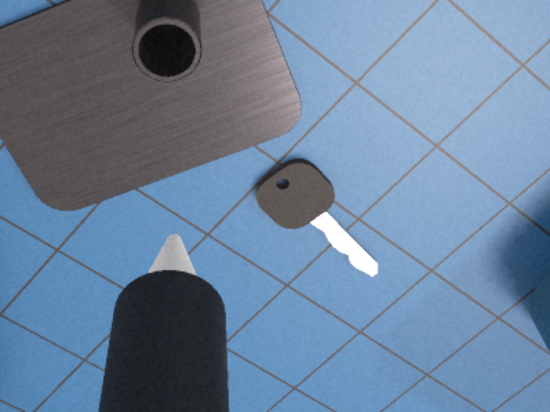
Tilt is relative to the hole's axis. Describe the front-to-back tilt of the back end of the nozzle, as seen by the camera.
Leaning toward the camera
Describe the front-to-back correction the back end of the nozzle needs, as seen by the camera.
Leaning away from the camera
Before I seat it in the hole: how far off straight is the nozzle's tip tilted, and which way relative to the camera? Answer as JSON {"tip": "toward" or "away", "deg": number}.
{"tip": "away", "deg": 3}
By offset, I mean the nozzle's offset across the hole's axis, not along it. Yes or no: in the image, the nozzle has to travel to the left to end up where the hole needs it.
Yes
